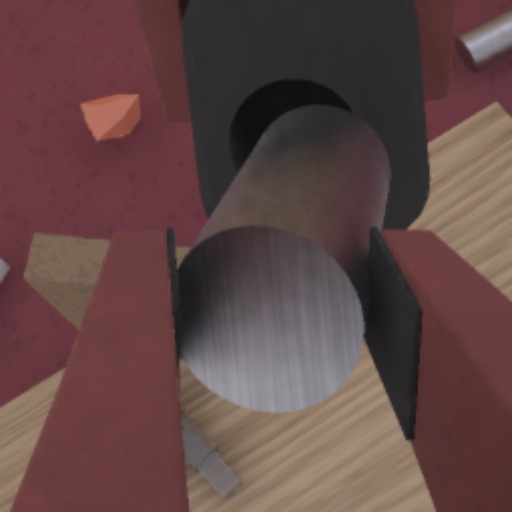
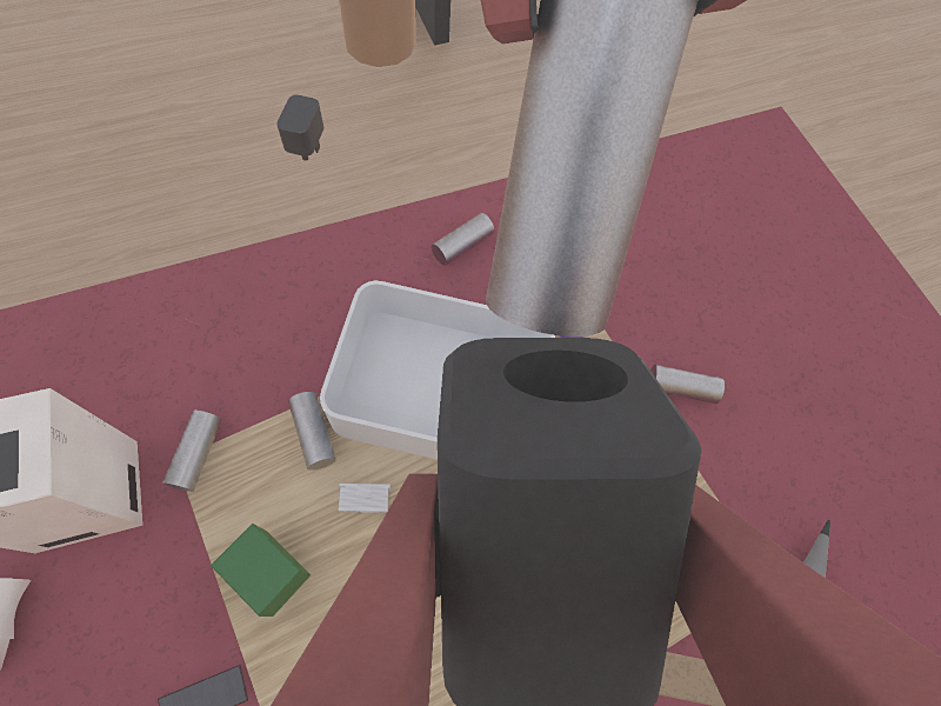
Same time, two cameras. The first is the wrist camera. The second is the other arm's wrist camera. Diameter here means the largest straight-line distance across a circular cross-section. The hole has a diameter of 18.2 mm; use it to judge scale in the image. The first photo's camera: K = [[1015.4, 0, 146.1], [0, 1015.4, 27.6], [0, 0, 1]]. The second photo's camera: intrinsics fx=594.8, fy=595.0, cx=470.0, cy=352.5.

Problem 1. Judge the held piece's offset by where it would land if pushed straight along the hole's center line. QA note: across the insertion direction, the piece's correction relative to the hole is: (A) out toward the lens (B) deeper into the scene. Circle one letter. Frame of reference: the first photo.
A
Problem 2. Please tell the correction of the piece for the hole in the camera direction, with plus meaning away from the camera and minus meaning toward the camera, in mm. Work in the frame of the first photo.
-1.1 mm
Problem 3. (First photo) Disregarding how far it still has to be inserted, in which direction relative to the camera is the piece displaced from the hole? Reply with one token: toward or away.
away
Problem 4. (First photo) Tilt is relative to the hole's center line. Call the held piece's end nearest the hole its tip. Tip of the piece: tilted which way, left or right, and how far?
9° to the right
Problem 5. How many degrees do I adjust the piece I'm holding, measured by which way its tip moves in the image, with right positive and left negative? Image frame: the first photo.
-9°
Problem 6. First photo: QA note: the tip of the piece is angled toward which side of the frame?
Right
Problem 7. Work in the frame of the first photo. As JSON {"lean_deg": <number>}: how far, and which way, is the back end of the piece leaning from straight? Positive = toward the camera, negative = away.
{"lean_deg": 3}
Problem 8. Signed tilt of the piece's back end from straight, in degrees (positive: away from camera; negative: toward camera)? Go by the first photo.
-3°
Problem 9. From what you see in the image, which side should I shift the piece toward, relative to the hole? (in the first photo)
The left
